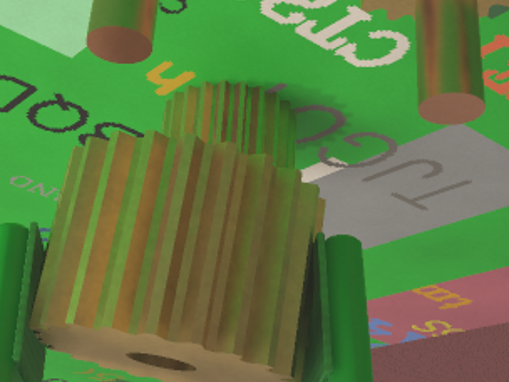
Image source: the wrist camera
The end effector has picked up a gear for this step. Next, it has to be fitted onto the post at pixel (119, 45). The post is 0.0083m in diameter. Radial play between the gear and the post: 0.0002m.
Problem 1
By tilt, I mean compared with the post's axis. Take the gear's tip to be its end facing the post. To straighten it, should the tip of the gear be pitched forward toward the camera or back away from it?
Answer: The tip should be pitched back away from the camera.
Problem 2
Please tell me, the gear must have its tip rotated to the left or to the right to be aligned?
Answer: To the left.
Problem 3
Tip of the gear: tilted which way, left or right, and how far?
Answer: 5° to the right
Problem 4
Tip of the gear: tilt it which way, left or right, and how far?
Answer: 5° to the left
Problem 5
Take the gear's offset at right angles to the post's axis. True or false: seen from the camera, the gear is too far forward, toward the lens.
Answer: False
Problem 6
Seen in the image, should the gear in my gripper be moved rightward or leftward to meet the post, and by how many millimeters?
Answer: Leftward, 11.9 mm
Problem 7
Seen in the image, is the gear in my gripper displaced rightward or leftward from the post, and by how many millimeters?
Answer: Rightward, 11.9 mm
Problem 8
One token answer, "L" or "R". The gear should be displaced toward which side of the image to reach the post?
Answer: L
